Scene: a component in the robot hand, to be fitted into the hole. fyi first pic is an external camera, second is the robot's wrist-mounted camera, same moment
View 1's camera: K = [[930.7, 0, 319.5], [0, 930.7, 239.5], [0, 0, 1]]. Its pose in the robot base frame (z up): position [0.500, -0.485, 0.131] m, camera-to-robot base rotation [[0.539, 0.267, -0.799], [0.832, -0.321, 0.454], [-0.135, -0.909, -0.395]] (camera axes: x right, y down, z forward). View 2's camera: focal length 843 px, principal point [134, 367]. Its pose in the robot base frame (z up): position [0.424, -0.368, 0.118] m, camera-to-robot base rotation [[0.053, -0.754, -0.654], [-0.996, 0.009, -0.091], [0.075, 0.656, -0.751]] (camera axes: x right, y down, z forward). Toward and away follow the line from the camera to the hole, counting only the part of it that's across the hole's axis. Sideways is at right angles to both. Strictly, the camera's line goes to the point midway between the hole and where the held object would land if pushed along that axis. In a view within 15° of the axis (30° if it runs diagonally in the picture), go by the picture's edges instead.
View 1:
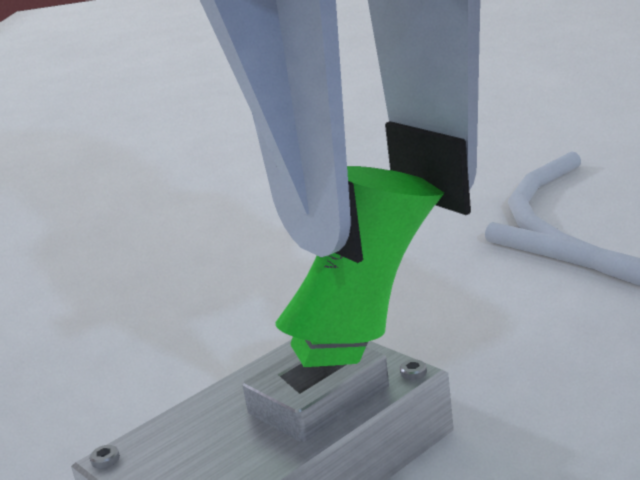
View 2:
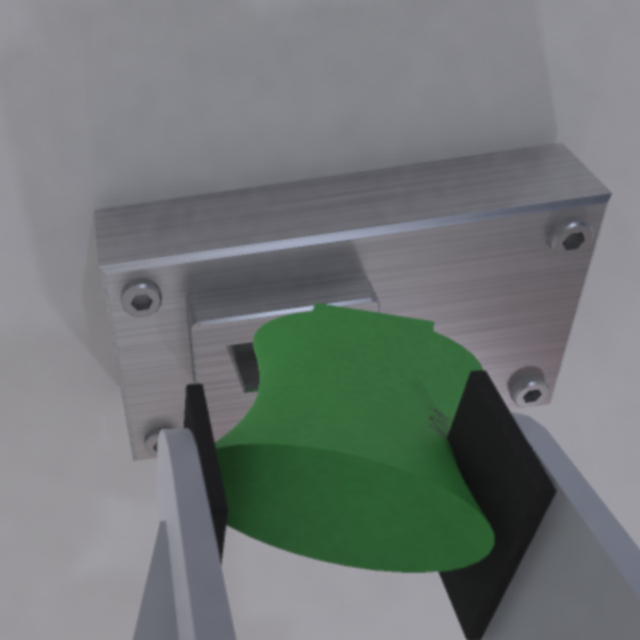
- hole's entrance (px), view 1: [314, 368]
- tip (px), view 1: [321, 355]
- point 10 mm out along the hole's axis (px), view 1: [307, 328]
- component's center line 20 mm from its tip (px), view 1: [356, 267]
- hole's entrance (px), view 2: [286, 362]
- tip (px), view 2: [369, 337]
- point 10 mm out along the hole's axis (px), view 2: [301, 409]
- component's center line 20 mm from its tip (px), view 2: [352, 410]
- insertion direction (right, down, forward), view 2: [-0.07, -0.66, 0.75]
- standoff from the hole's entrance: 0.0120 m
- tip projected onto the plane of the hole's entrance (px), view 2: [344, 282]
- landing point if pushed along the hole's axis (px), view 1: [328, 405]

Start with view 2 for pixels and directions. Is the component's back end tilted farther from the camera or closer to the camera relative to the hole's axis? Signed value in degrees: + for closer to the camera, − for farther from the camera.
23

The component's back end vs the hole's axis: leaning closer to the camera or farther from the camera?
closer

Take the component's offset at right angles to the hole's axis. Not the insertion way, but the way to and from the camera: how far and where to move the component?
10.4 mm farther from the camera

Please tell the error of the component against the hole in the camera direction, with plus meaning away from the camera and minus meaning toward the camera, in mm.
-10.4 mm

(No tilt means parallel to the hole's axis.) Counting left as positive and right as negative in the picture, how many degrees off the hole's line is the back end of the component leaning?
15°

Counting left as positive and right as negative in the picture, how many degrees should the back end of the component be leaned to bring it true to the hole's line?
-15°

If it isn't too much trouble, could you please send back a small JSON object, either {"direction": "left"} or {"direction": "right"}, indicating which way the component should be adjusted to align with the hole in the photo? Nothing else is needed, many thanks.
{"direction": "left"}

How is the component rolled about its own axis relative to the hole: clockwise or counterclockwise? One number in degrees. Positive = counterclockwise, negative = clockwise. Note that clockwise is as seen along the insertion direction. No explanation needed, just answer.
-7

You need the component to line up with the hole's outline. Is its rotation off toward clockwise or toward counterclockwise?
It's off toward clockwise.

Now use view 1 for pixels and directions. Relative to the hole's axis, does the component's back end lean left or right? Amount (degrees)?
27 degrees right
